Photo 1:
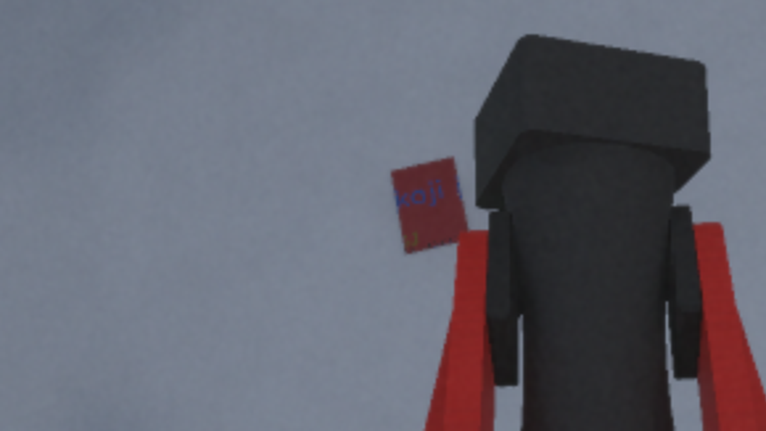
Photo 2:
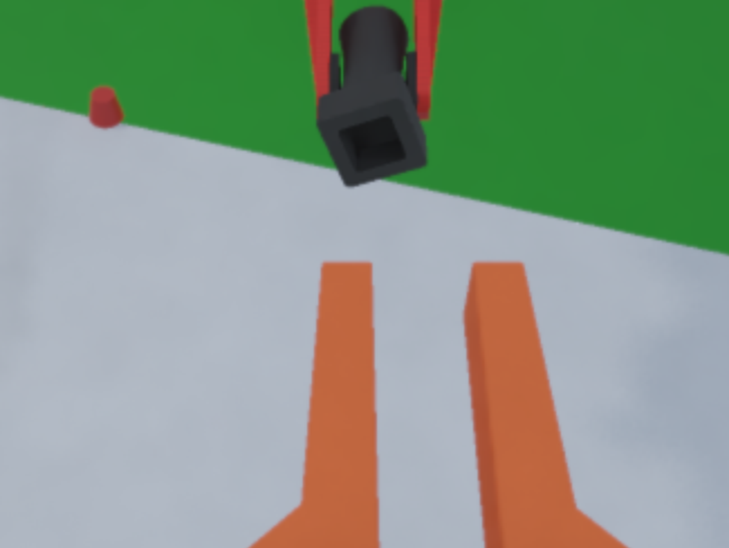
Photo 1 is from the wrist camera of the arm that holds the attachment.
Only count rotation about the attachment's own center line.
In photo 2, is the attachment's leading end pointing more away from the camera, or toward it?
toward
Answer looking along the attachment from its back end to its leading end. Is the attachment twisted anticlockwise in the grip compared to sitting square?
no
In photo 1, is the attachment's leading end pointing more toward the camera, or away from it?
away
